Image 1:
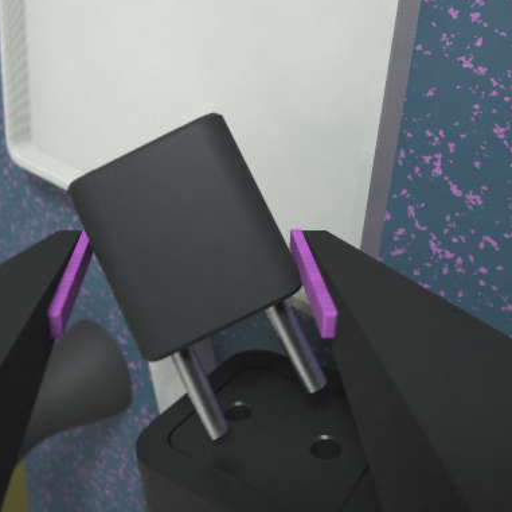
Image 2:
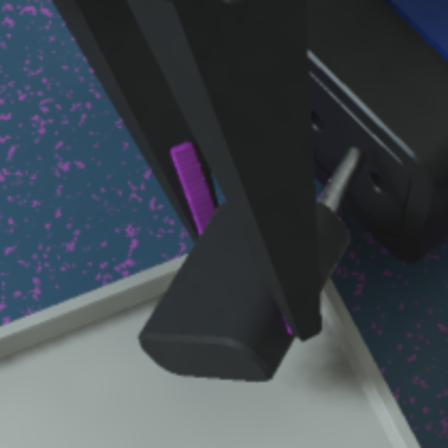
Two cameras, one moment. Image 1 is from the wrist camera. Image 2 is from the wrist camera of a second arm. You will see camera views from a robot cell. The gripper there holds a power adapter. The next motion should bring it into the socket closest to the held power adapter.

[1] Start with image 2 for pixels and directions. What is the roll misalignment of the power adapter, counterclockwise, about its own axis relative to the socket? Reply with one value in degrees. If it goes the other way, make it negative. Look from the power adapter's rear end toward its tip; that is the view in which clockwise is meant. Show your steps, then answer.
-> Across its tip, its midline runs from [317, 148] to [328, 162]
Matched to the socket, that would run from [323, 149] to [322, 160]
So it's rolled about 42° counterclockwise
=> 42

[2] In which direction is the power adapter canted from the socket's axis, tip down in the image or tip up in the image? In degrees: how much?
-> Up, 20 degrees

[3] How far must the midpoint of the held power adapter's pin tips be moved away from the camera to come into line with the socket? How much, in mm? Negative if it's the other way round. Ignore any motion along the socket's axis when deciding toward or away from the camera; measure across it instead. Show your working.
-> Image 2: tip at [322, 155], socket at [346, 151]
Image 1: tip at [268, 411], socket at [279, 428]
Let g be the gap along the axis, d the offset away from image 2's camera, and s the offset downward in image 2
s ≈ -2.2 mm
In image 2 it looks 4.2 mm out along the axis: 0.92 g + 0.4 d = 4.2
In image 1 it looks -1.5 mm across the axis (right is positive): 0.88 d - 0.48 s = -1.5
Solving: g = 5.8 mm, d = -2.9 mm
=> 2.9

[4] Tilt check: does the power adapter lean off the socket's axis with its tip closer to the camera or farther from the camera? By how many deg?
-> Farther, 10 degrees
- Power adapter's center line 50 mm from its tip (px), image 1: [147, 157]
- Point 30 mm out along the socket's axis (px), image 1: [254, 273]
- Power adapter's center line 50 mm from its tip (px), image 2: [205, 353]
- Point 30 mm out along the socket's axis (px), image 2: [234, 234]
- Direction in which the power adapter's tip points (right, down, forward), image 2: [0.45, -0.79, 0.41]
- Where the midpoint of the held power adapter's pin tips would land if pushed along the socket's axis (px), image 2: [344, 139]
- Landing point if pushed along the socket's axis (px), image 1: [273, 441]

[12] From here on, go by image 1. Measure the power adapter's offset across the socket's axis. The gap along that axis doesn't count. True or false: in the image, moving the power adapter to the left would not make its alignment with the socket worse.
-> False

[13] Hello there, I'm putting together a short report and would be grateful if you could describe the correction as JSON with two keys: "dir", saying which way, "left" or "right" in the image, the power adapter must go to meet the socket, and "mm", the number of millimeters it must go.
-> {"dir": "right", "mm": 1.5}
